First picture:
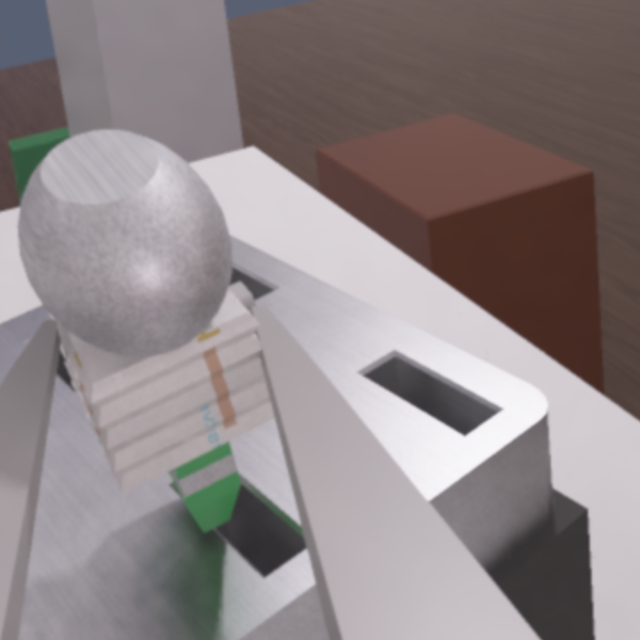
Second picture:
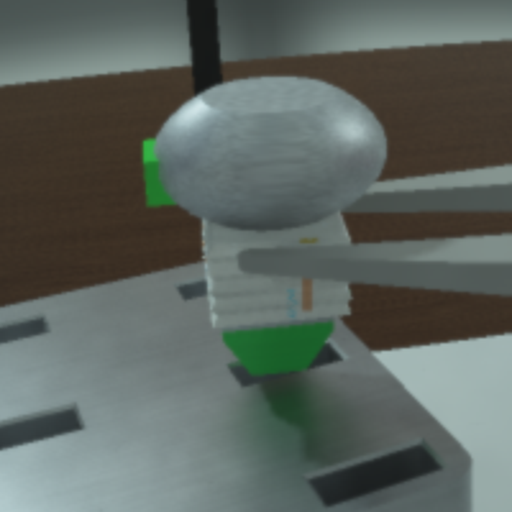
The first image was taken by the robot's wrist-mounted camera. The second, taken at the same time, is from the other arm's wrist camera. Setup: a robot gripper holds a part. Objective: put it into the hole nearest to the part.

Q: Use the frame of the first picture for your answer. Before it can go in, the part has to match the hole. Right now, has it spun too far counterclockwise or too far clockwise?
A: clockwise
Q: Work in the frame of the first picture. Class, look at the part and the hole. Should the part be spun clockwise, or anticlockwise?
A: anticlockwise
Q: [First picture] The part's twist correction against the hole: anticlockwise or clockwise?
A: The twist correction is anticlockwise.
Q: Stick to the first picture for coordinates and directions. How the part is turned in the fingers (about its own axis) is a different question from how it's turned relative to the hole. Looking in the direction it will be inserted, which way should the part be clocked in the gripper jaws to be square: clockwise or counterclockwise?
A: Clockwise
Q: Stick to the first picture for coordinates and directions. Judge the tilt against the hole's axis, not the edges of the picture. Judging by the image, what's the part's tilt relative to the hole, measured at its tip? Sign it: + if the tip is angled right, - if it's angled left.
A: 6.5°
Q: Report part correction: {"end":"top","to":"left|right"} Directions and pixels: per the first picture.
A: {"end":"top","to":"right"}
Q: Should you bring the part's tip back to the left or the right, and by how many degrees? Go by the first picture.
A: The left, 6.5°
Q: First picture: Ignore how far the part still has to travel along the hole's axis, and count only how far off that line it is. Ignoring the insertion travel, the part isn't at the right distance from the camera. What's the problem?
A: It's too far from the camera.
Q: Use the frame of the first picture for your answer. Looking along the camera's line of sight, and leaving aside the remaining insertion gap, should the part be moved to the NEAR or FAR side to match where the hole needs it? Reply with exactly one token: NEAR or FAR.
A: NEAR
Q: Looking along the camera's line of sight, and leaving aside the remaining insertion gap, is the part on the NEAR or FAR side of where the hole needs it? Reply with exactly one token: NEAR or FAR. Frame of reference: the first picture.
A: FAR
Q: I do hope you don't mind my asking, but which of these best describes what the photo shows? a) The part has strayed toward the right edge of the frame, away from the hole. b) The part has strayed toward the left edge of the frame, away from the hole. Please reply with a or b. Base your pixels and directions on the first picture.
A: b
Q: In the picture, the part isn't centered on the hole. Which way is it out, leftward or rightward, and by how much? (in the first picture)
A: Leftward, 7.0 mm
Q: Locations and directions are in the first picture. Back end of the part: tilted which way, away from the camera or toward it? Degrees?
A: Toward the camera, 4.5°
